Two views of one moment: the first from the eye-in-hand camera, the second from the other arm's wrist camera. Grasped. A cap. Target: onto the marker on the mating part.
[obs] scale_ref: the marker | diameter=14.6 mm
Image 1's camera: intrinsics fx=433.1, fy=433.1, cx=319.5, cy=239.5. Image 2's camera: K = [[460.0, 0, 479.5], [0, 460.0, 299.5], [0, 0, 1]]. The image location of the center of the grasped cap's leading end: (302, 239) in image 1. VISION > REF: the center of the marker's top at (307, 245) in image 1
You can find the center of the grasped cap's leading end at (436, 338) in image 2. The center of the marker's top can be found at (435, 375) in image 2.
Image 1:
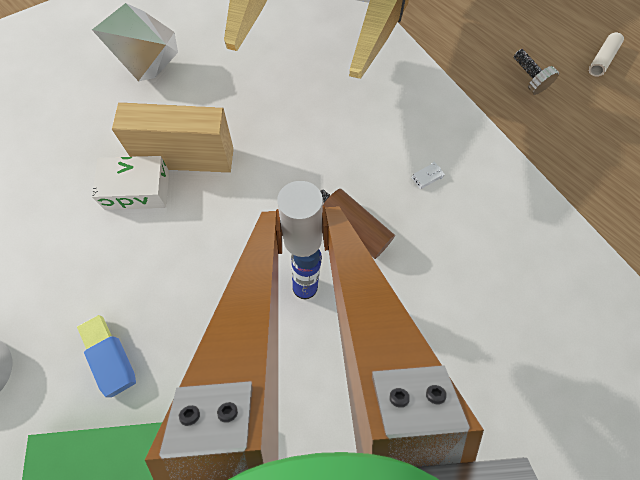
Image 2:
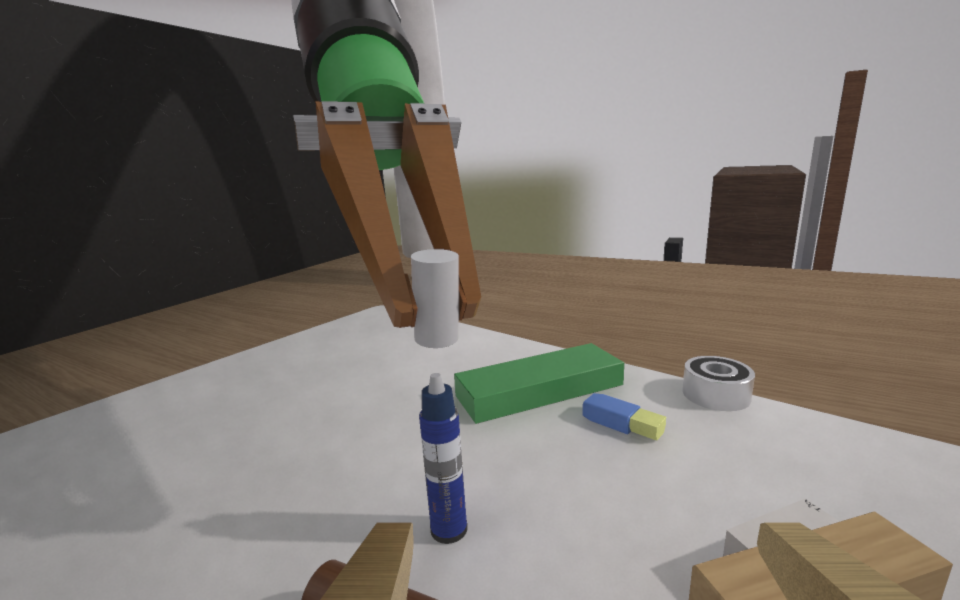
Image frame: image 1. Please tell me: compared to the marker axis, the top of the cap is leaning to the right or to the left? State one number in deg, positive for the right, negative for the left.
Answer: -2.6

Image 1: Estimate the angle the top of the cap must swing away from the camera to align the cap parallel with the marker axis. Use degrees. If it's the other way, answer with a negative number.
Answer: -5.7

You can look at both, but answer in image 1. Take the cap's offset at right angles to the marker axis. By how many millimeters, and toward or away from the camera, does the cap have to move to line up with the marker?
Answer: 3.1 mm away from the camera.

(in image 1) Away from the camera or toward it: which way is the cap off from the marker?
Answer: toward

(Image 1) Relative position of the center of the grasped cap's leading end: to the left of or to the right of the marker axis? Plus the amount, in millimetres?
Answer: Left, 2.3 mm

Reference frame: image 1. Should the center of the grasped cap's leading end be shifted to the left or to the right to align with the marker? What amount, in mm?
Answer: Right, 2.3 mm
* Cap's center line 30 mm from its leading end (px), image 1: (300, 207)
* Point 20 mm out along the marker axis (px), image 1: (307, 230)
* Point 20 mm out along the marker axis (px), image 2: (431, 331)
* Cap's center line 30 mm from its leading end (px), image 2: (435, 270)
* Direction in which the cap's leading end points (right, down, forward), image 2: [-0.02, 0.93, 0.38]
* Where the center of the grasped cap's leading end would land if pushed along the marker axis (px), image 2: (439, 371)
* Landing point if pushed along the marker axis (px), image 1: (302, 250)

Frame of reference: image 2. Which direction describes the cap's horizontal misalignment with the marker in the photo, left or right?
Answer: Right
